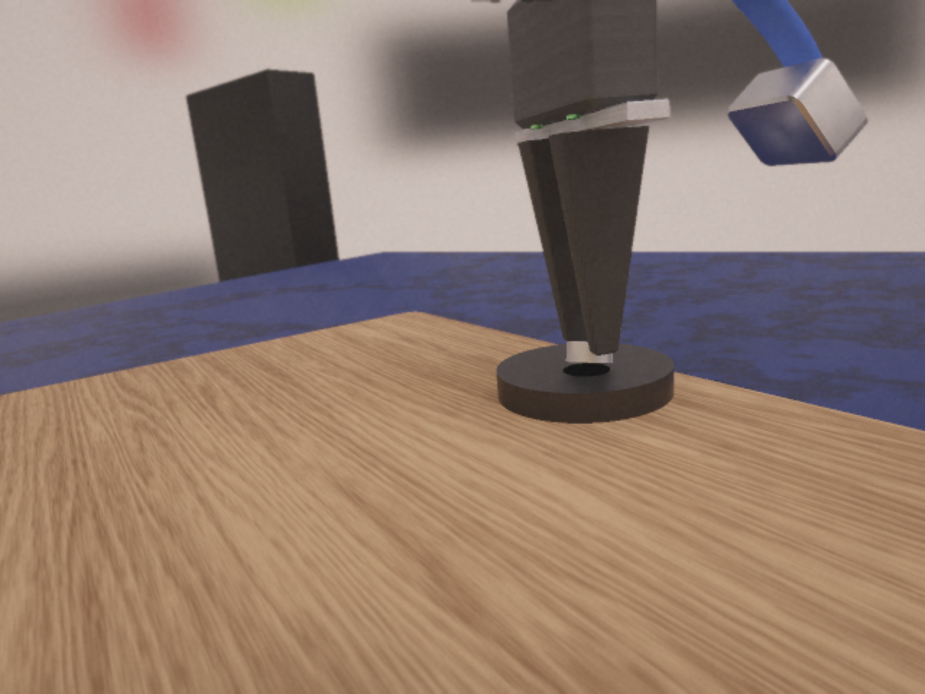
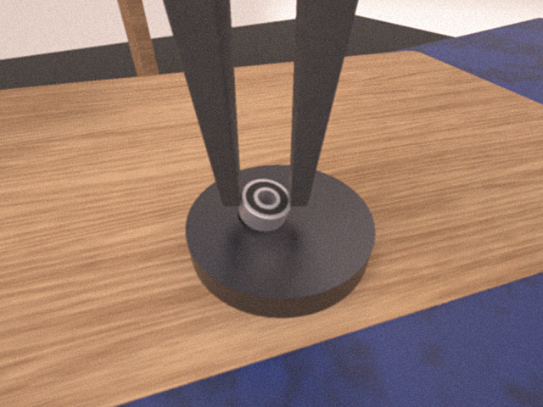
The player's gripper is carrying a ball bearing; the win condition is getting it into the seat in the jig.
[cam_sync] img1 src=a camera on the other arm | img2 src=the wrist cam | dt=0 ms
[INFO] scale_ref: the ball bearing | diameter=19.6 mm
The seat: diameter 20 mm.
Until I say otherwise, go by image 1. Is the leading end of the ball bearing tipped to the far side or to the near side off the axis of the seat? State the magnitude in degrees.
16° to the near side
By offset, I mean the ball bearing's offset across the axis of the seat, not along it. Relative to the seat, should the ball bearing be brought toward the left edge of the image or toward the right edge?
It should be brought toward the left edge.
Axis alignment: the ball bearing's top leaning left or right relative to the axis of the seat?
Right
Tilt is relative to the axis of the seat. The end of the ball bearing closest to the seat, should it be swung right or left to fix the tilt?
It should be swung right.
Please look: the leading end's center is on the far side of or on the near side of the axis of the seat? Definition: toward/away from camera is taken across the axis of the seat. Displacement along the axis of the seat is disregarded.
Far side
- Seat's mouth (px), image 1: [586, 369]
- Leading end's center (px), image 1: [589, 362]
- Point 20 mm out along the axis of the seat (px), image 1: [584, 323]
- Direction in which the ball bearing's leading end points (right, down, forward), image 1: [-0.03, 1.00, -0.01]
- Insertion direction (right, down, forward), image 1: [0.09, 0.97, 0.25]
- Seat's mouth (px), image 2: [261, 213]
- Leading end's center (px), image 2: [262, 210]
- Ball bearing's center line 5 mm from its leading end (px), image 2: [265, 203]
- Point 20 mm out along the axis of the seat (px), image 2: [260, 173]
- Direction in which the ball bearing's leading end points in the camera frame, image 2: [-0.21, 0.61, 0.76]
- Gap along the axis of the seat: 2.9 mm
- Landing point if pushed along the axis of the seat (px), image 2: [262, 216]
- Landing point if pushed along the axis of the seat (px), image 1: [589, 368]
